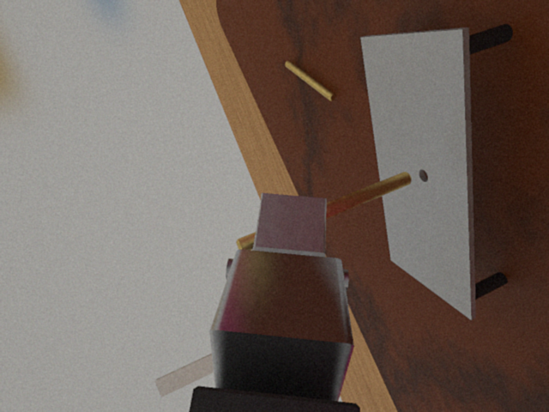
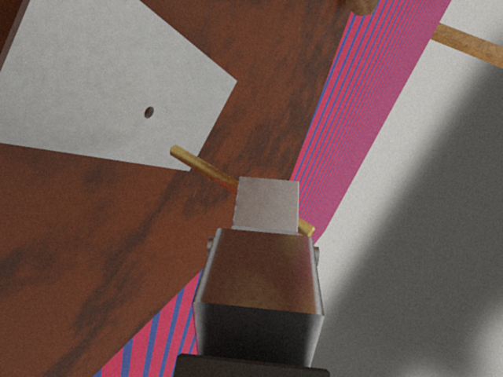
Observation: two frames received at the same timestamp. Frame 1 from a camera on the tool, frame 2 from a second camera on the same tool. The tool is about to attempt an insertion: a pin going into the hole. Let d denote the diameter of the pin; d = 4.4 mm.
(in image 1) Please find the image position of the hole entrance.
(423, 175)

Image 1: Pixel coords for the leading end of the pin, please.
(408, 177)

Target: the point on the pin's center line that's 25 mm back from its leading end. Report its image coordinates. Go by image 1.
(338, 205)

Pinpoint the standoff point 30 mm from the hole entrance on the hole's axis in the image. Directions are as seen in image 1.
(347, 206)

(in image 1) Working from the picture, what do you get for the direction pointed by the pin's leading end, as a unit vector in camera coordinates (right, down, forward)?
[0.91, -0.36, 0.19]

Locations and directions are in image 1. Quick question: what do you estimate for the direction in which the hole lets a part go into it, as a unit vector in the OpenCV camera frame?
[0.91, -0.36, 0.22]

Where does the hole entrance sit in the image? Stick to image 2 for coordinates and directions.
(149, 112)

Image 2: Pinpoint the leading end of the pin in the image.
(172, 149)

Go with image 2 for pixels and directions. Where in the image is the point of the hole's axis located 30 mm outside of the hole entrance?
(215, 153)

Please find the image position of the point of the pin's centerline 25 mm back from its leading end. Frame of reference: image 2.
(227, 182)

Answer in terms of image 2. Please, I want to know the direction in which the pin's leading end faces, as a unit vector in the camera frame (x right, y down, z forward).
[-0.81, -0.49, 0.32]

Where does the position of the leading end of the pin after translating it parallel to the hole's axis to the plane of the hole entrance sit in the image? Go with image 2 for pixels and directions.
(149, 134)

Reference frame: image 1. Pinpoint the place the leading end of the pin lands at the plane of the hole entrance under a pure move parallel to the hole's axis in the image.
(438, 165)

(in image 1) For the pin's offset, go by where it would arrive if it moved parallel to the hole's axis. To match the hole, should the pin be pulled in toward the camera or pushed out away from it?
Pushed out

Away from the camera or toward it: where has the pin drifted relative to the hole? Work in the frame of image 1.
Toward it

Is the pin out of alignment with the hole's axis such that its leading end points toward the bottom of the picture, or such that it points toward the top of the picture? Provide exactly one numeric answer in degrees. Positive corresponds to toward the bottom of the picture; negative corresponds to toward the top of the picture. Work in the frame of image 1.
0.0

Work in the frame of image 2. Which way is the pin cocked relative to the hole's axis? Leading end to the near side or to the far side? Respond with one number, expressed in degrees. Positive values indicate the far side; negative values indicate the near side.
1.0

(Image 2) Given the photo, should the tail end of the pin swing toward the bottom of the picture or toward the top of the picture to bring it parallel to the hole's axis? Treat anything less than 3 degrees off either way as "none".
none

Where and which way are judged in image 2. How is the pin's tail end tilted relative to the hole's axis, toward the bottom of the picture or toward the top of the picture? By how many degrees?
Up, 1.4 degrees

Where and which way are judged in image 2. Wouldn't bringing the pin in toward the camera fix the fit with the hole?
Yes

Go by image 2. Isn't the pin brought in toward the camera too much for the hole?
No
